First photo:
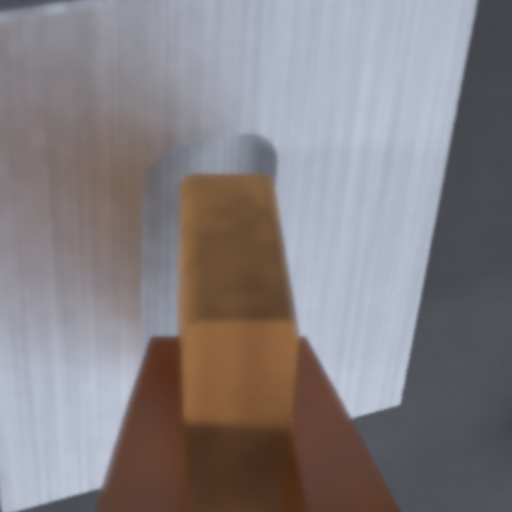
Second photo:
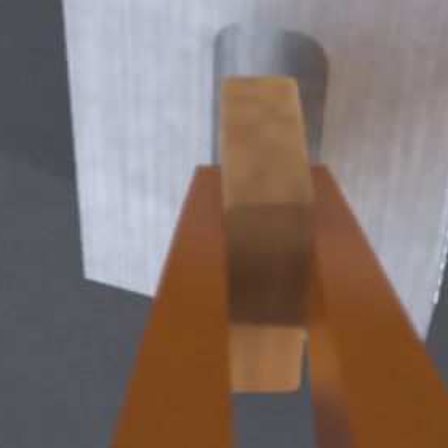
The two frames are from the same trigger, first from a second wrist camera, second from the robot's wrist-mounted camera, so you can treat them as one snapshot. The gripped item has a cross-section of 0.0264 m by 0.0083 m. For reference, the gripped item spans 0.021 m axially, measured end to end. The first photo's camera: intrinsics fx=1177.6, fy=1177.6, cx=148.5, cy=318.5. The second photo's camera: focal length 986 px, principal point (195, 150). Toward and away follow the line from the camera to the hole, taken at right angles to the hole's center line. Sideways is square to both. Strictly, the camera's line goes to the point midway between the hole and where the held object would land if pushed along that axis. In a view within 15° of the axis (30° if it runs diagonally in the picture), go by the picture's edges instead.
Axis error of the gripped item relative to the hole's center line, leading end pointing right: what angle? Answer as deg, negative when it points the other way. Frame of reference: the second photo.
-20

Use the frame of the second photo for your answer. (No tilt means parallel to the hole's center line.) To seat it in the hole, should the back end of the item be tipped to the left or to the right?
left

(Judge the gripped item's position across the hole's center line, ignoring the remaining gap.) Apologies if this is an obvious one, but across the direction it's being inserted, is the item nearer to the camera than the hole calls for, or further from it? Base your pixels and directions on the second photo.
further
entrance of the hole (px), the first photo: (205, 281)
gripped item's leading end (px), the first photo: (222, 295)
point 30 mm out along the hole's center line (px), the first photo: (356, 496)
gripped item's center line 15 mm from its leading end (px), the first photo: (231, 401)
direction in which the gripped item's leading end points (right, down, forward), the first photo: [0.00, -0.60, 0.80]
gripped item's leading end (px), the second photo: (254, 171)
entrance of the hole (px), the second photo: (265, 145)
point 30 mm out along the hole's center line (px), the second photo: (168, 314)
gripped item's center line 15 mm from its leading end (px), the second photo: (261, 261)
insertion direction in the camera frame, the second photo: [0.36, -0.54, 0.76]
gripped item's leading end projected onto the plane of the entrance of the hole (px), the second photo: (265, 153)
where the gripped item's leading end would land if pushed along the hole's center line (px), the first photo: (205, 272)
